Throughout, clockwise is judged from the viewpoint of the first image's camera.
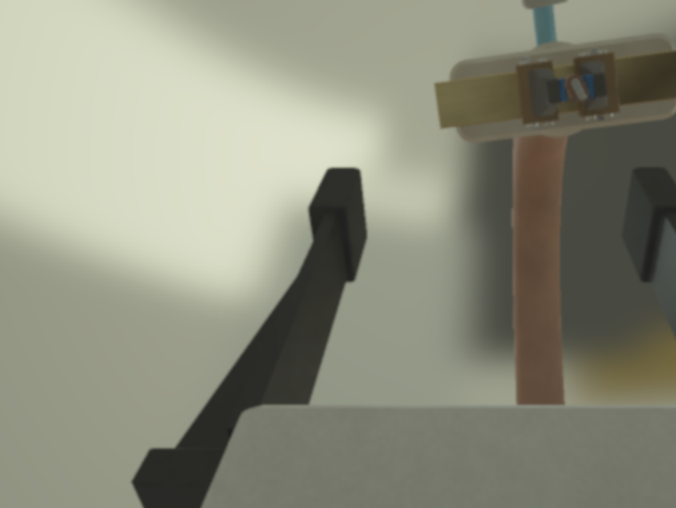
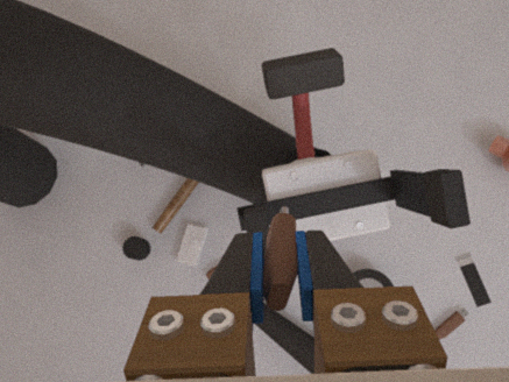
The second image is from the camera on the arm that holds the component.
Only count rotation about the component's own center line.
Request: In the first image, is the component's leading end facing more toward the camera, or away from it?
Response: Toward
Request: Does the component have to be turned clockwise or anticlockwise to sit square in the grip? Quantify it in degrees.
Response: Clockwise, 18 degrees
